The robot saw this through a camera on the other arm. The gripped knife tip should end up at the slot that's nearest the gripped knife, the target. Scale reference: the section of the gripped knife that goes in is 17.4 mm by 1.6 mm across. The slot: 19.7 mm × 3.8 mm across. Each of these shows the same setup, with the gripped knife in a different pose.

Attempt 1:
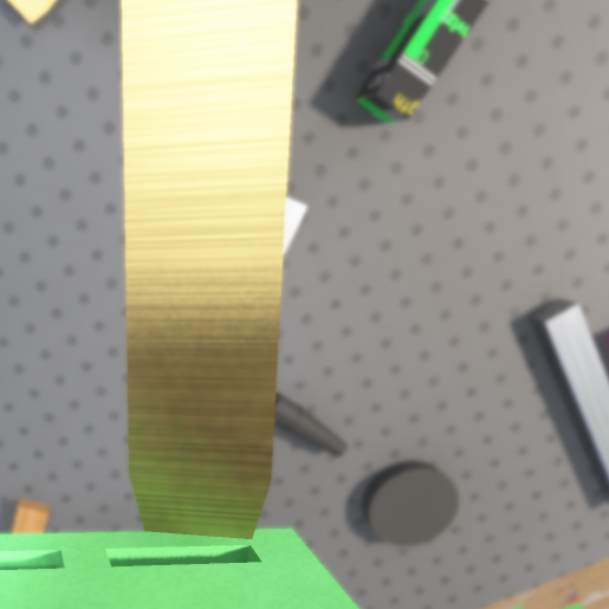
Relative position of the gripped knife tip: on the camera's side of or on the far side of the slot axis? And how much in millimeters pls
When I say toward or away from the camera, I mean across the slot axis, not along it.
1.8 mm to the far side

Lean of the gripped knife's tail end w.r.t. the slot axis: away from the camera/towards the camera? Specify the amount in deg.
5° away

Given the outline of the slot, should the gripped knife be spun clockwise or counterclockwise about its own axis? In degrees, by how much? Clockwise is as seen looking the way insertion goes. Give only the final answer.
23° counterclockwise

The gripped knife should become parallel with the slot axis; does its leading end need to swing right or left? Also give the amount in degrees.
8° left

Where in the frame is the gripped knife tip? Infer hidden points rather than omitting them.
(197, 533)

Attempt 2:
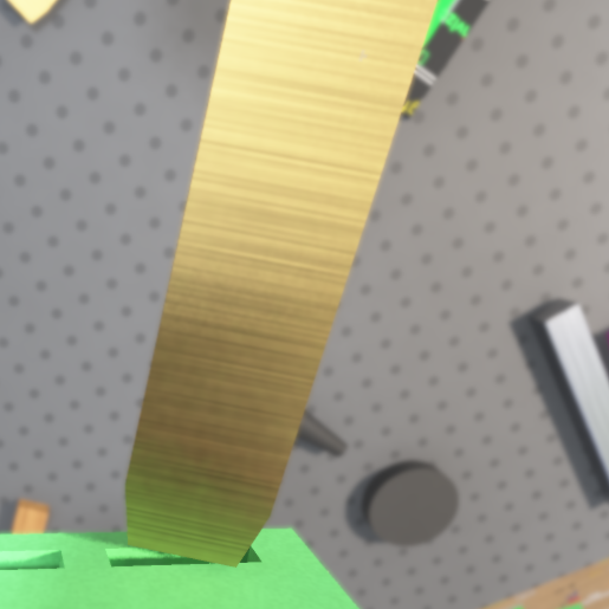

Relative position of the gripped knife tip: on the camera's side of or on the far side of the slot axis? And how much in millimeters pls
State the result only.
2.0 mm to the camera's side

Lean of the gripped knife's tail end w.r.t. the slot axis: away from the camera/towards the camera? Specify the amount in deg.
2° away

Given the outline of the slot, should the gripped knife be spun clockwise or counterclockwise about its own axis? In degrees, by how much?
16° counterclockwise

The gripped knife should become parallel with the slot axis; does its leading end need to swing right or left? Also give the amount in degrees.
5° right

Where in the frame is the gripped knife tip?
(181, 554)

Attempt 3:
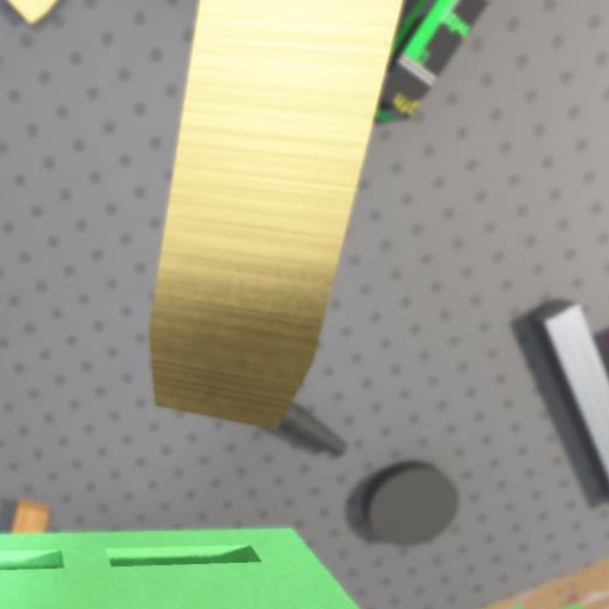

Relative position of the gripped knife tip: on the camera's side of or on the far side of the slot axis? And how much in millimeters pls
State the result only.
2.3 mm to the camera's side

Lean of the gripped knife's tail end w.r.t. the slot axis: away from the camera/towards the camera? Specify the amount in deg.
4° away

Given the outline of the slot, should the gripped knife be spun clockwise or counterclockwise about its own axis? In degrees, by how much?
26° counterclockwise

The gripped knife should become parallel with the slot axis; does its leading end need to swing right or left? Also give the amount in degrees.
2° right

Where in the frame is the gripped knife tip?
(214, 416)

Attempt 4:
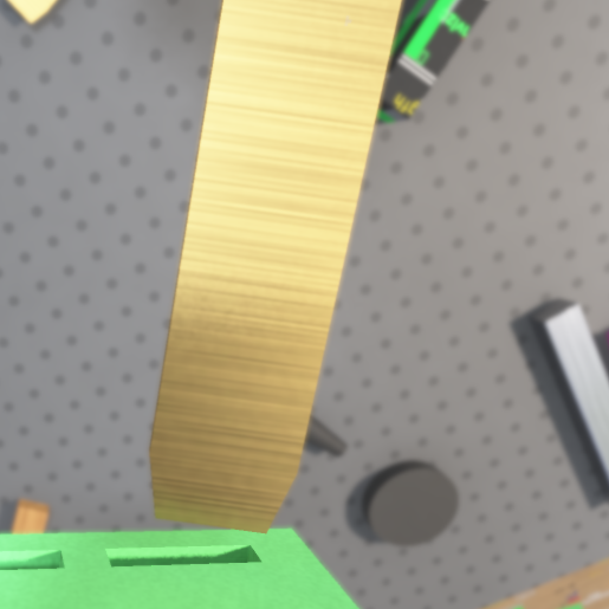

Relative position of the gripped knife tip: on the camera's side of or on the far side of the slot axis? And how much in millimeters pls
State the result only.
1.4 mm to the camera's side

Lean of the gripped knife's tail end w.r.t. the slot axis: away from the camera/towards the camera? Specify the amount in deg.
10° away

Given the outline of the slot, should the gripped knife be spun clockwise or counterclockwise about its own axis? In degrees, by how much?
12° counterclockwise

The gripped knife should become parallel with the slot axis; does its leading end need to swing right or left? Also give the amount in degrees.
1° right

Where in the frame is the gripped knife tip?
(210, 524)

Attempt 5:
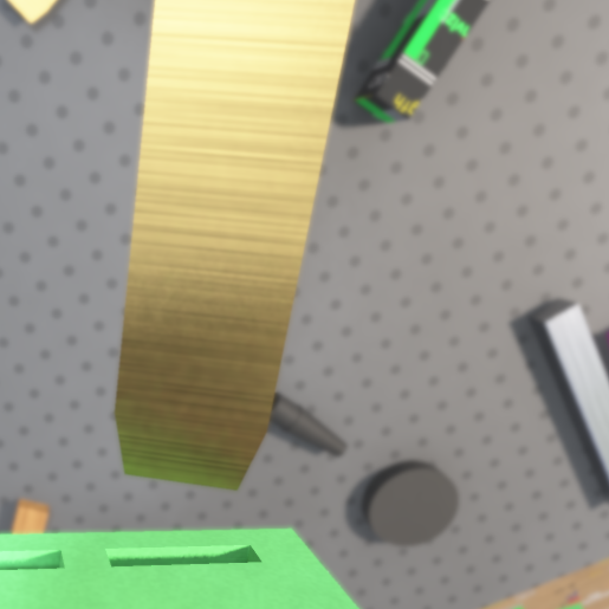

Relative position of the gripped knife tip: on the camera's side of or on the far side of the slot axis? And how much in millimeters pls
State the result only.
0.6 mm to the camera's side

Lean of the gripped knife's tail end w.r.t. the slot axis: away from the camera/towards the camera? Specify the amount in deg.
0°

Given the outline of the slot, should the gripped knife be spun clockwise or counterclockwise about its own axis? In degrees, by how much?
19° counterclockwise

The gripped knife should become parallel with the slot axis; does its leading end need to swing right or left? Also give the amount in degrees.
0°

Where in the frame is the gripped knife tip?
(180, 481)

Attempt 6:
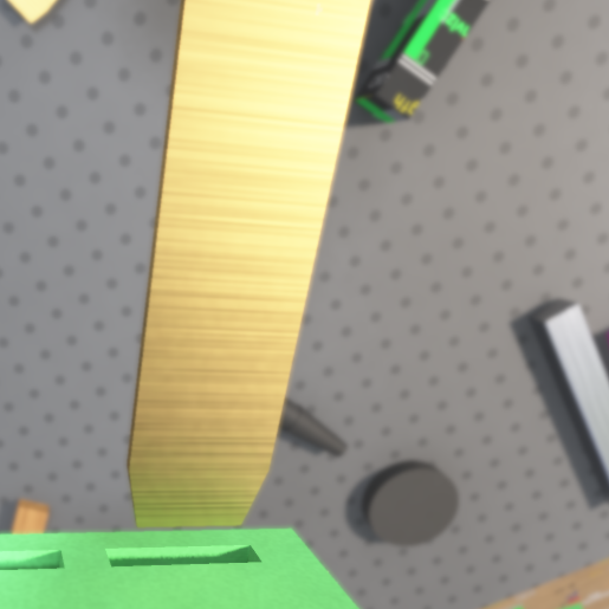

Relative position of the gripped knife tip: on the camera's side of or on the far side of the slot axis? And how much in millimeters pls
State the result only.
0.0 mm

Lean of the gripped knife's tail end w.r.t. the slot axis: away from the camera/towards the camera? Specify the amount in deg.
0°

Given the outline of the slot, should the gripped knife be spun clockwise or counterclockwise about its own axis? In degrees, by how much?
0°

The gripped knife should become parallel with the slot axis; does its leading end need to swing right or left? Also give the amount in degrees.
0°

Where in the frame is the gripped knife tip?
(188, 525)
